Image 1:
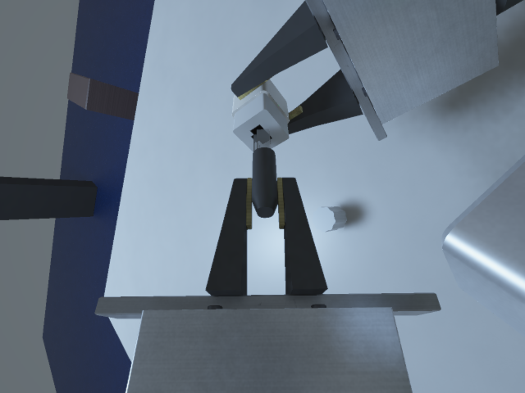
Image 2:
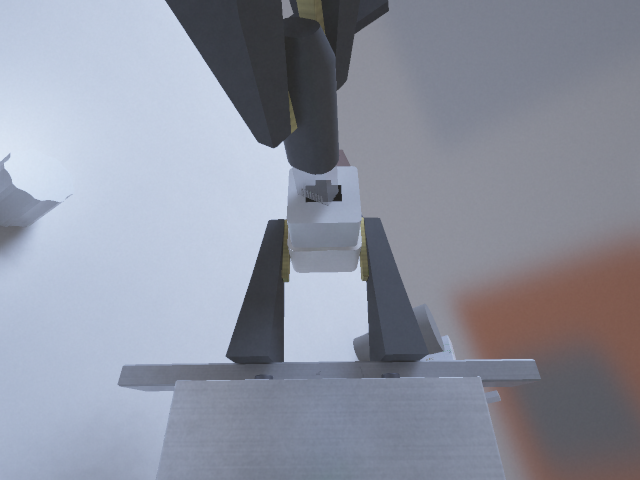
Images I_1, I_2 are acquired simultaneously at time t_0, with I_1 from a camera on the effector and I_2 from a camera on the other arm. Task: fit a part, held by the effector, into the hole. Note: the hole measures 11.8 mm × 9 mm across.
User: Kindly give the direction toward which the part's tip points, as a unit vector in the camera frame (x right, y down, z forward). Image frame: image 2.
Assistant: [0.08, 0.54, 0.84]
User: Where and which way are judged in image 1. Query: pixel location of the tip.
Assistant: [264, 137]
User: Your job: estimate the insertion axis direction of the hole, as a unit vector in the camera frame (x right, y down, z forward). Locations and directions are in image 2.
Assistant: [0.02, 0.49, 0.87]
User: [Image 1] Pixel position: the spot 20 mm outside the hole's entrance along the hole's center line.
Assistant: [261, 159]
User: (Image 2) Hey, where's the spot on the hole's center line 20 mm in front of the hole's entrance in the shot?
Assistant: [322, 148]
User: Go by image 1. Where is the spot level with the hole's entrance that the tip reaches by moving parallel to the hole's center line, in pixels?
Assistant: [264, 136]
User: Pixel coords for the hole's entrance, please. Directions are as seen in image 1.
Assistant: [261, 134]
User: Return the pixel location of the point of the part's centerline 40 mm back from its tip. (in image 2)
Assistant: [301, 72]
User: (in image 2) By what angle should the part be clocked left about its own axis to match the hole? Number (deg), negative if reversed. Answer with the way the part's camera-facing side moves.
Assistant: -30
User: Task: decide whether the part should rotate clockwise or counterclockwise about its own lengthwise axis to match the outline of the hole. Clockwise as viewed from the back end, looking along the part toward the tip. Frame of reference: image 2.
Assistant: counterclockwise
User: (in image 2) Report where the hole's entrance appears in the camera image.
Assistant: [323, 193]
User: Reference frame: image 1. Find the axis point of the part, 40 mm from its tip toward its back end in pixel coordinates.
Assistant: [264, 196]
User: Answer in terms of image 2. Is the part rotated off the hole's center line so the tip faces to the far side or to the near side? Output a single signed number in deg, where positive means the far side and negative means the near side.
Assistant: -3
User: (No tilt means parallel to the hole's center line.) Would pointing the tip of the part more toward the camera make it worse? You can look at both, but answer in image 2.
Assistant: Yes
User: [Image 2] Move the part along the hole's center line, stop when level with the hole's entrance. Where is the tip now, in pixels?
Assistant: [317, 194]
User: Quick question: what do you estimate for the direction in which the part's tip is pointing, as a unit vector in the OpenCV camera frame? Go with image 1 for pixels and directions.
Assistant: [-0.01, -0.82, 0.57]
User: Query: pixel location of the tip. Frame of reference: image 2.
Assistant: [317, 193]
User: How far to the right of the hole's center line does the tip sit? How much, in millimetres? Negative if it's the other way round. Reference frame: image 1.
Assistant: 1.5
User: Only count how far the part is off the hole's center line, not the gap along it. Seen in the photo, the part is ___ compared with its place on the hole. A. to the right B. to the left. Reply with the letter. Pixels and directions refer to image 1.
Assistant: A
